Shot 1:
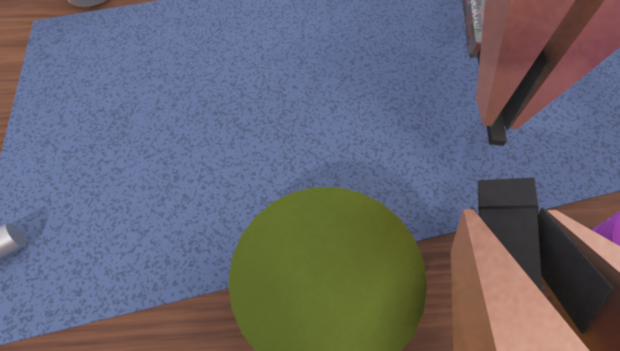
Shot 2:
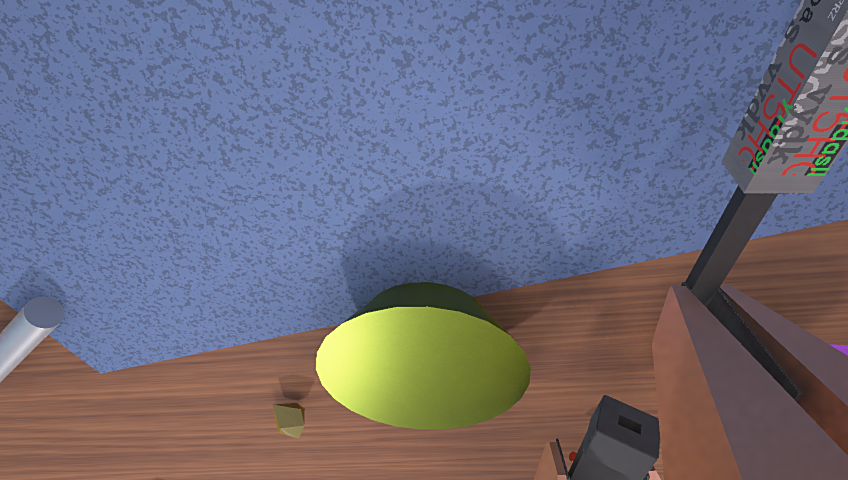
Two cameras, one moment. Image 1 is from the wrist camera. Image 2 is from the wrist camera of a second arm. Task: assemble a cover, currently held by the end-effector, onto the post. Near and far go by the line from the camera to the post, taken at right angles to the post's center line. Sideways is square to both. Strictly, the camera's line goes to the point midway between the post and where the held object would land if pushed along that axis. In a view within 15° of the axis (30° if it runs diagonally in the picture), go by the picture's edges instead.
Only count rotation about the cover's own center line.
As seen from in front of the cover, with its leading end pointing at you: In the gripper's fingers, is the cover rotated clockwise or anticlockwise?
Clockwise
